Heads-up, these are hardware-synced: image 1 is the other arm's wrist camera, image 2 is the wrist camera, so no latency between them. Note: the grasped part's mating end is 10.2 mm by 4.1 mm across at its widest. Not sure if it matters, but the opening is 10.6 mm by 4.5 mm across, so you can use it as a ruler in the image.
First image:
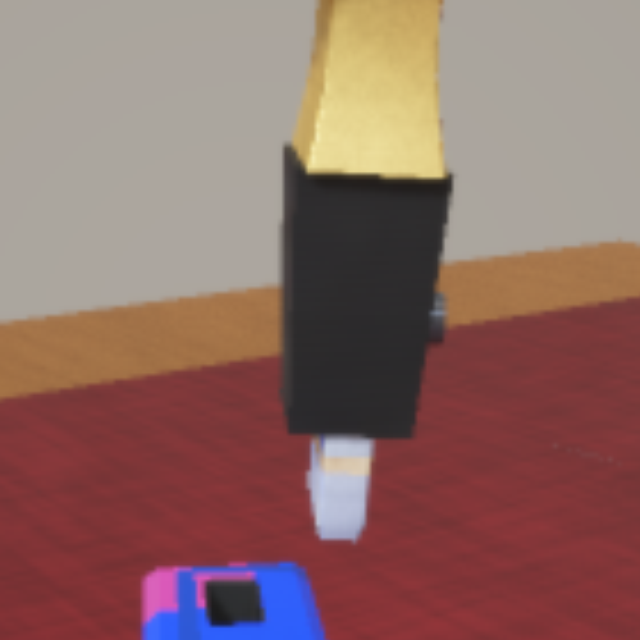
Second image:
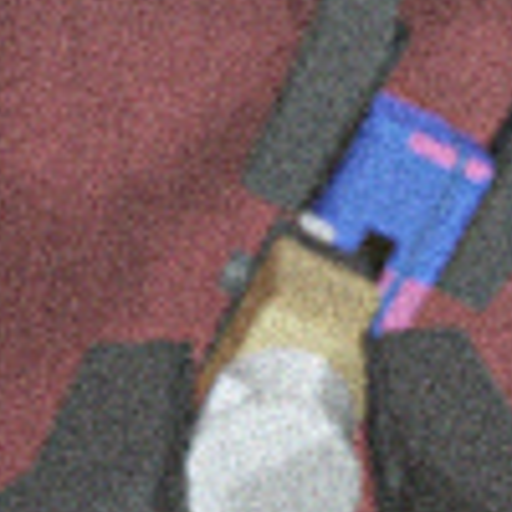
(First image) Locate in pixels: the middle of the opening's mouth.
(233, 600)

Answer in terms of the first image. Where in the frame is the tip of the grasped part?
(334, 522)

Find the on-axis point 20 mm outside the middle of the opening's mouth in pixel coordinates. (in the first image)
(227, 386)

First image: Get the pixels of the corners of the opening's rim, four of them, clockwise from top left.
(206, 580), (254, 578), (263, 622), (211, 624)

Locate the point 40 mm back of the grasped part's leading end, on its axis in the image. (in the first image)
(371, 68)

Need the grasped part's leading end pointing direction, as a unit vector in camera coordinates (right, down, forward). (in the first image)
[-0.06, 0.96, 0.27]

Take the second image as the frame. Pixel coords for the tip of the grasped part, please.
(297, 256)

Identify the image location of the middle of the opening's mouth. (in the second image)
(363, 272)

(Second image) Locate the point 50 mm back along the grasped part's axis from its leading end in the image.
(281, 402)

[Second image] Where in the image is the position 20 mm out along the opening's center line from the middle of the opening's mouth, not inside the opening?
(374, 334)

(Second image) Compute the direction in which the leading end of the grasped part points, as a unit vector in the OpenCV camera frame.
[0.03, -0.09, 1.00]

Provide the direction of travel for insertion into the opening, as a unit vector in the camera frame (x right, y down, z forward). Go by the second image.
[-0.02, -0.17, 0.99]

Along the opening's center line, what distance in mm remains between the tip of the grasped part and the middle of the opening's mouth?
7.3 mm

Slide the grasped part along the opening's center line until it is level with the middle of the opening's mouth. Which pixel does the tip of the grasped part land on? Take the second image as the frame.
(296, 236)

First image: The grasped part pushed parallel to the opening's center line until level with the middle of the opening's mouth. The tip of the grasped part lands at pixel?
(334, 598)

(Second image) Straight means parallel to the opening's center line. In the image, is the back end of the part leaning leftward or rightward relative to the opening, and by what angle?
Leftward, 2°

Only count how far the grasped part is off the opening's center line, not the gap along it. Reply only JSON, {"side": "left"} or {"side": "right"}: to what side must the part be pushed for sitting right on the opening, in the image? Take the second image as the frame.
{"side": "right"}

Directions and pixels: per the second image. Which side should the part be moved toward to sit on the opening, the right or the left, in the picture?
right

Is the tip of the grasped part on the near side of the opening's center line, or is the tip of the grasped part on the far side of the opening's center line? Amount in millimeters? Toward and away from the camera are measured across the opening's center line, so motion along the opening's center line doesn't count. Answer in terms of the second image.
near side, 5.5 mm

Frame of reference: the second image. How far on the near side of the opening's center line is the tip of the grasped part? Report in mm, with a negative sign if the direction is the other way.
5.5

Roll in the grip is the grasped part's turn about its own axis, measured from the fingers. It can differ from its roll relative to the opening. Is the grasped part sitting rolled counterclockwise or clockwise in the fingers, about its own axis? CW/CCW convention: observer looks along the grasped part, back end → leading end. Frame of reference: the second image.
clockwise

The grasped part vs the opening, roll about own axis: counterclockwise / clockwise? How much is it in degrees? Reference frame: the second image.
clockwise, 1°

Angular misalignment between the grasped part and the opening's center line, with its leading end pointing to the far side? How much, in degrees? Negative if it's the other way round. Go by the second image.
5

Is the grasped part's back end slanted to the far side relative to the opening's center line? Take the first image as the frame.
no

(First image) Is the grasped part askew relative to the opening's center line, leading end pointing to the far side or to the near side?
far side
